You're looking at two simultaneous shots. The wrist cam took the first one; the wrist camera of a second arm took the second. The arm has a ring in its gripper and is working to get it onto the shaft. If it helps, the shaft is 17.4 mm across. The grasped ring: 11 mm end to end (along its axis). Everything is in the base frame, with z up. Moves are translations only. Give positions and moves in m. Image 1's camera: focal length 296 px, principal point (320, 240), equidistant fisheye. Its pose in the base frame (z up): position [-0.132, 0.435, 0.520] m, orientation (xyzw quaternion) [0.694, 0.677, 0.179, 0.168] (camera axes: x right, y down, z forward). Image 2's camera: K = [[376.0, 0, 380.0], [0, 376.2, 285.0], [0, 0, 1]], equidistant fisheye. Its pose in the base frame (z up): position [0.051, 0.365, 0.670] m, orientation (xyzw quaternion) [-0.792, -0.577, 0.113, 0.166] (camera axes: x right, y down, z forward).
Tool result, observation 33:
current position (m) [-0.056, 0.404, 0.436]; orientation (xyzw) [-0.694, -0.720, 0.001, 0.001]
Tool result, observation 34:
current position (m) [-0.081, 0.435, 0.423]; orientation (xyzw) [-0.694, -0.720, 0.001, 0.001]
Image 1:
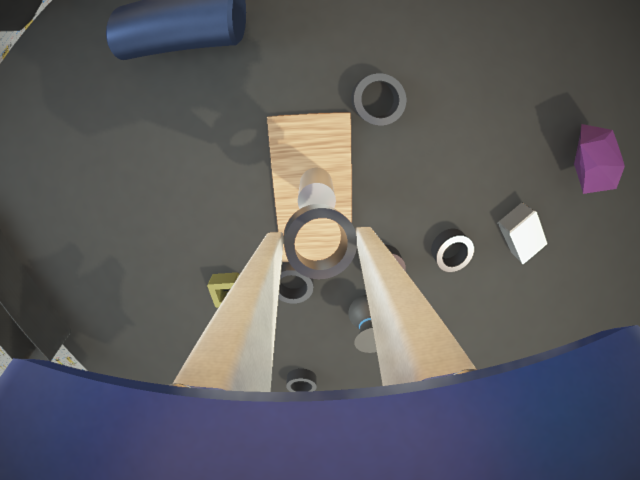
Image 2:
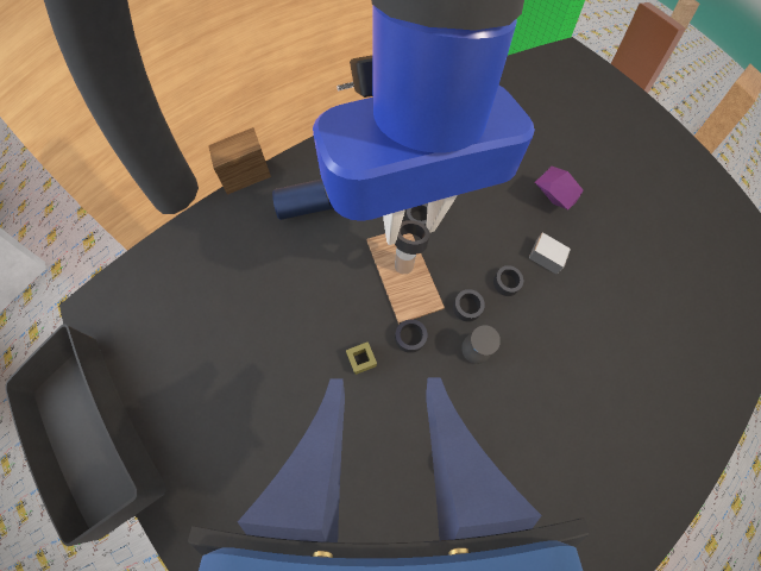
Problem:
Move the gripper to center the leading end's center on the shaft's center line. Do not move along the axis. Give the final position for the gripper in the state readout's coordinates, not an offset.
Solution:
[-0.087, 0.435, 0.423]
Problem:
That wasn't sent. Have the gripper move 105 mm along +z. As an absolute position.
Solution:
[-0.081, 0.435, 0.528]
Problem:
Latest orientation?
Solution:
[-0.694, -0.720, 0.001, 0.001]
